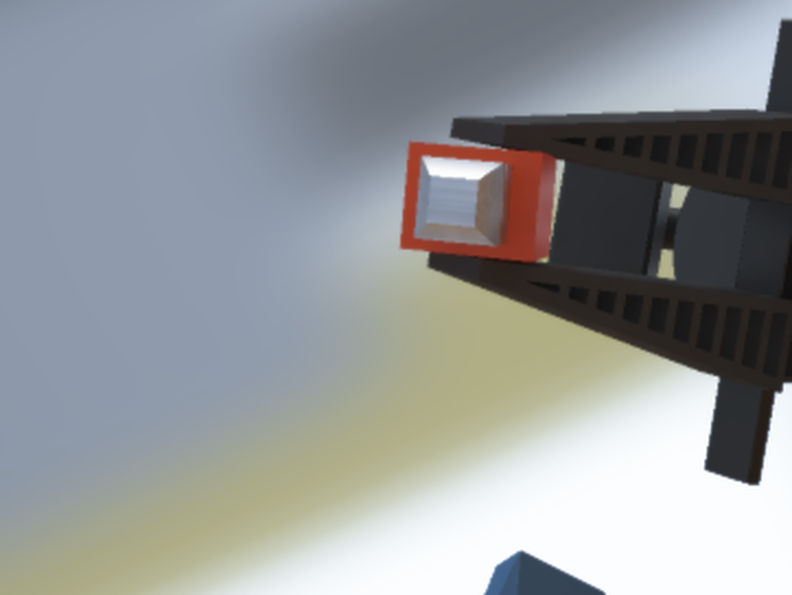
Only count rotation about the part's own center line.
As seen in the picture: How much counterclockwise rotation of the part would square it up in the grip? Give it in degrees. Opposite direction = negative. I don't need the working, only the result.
-5.0

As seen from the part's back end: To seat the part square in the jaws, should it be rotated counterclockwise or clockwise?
Counterclockwise

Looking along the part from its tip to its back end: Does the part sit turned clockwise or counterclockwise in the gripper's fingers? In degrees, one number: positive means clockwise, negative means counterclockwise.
-5.0

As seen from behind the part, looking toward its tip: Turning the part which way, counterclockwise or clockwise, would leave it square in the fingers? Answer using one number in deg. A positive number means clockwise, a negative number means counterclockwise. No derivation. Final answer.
-5.0
